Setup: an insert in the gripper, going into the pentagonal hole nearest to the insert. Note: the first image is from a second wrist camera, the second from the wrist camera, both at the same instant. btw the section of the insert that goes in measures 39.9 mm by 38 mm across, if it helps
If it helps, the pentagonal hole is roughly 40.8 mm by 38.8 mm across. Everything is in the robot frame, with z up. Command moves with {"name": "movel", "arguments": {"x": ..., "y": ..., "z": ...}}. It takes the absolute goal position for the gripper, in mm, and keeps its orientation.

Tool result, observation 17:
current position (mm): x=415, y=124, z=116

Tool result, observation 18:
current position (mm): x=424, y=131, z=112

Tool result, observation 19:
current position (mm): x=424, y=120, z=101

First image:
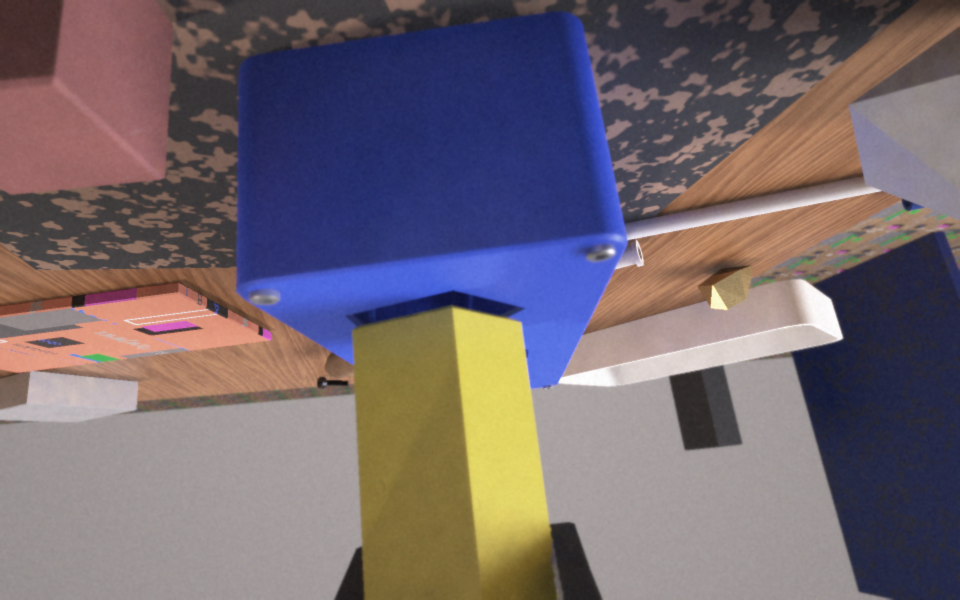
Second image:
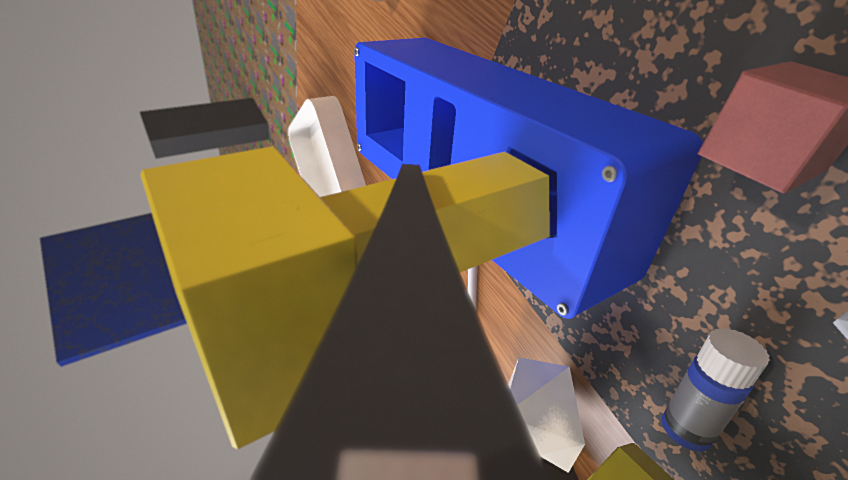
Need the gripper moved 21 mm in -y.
{"name": "movel", "arguments": {"x": 424, "y": 99, "z": 101}}
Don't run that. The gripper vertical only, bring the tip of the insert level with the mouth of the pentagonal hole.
{"name": "movel", "arguments": {"x": 424, "y": 120, "z": 98}}
